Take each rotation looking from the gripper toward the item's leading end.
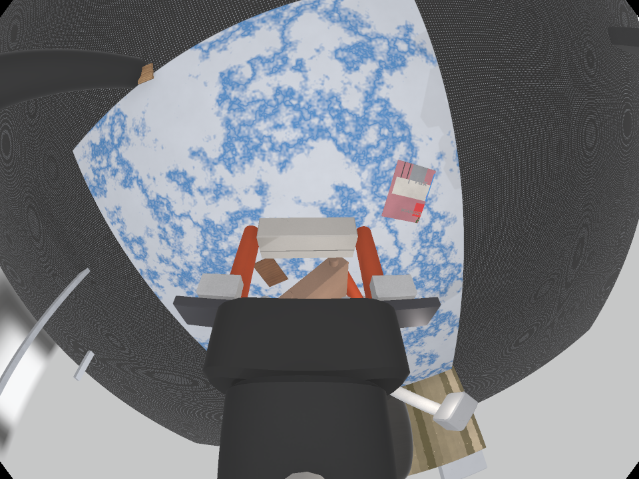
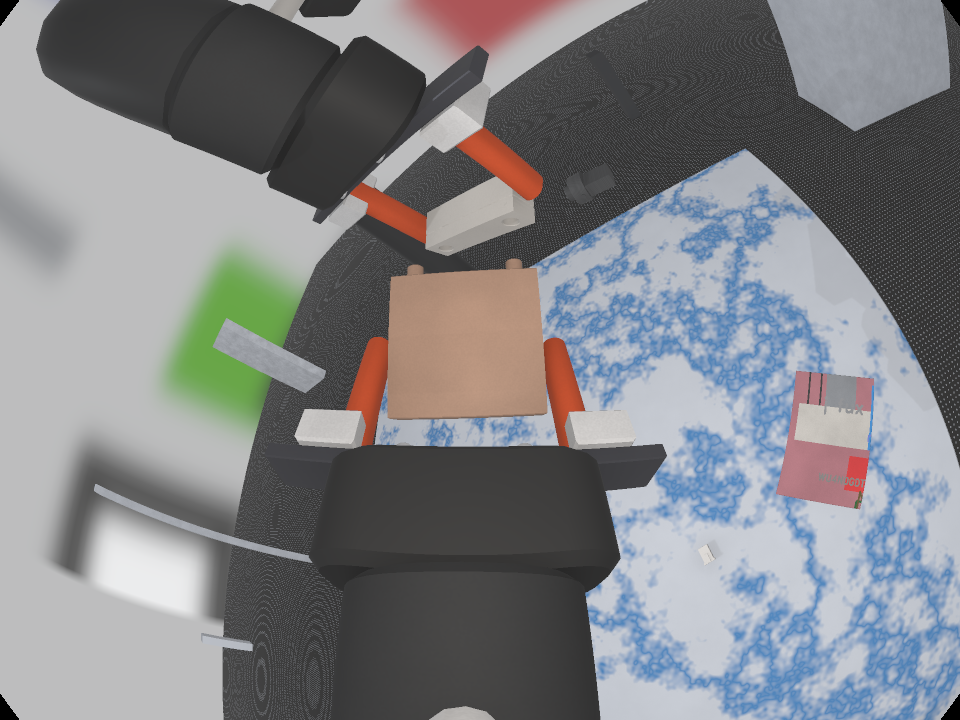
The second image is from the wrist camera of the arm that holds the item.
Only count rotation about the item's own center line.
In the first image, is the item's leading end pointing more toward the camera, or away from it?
toward
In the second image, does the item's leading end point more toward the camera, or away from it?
away
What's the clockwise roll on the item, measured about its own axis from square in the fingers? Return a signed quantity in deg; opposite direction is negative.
-5
